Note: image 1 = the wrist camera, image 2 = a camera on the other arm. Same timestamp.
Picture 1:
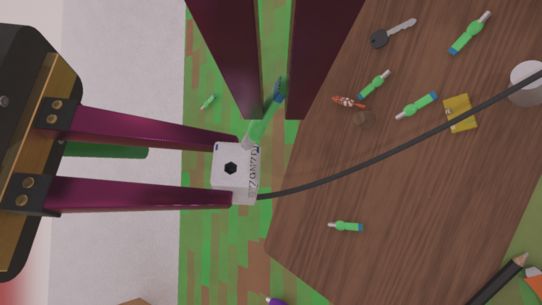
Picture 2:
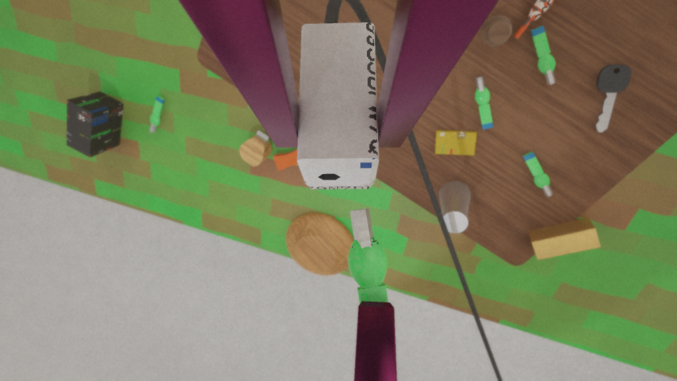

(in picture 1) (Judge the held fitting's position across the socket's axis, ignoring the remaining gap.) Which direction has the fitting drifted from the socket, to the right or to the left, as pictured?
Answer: It has drifted to the right.

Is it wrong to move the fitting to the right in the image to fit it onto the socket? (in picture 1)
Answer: Yes

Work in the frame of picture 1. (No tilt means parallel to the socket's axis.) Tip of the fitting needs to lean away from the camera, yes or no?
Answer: Yes

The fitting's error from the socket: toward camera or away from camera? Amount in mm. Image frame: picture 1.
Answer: Away from camera, 8 mm.

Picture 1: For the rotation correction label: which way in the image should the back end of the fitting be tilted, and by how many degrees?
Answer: Left, 16.3°

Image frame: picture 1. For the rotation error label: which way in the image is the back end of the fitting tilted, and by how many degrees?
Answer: Right, 16.3°

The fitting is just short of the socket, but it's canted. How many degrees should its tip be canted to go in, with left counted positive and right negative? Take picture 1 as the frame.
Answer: -16.3°
